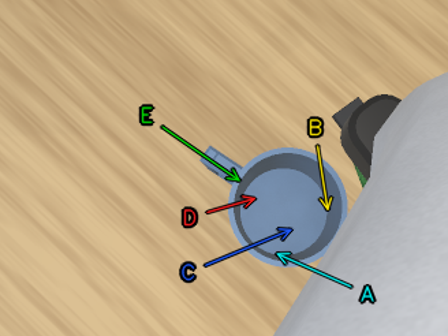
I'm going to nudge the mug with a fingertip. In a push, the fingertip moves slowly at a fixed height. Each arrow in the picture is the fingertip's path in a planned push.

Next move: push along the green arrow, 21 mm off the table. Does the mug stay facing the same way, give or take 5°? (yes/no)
yes
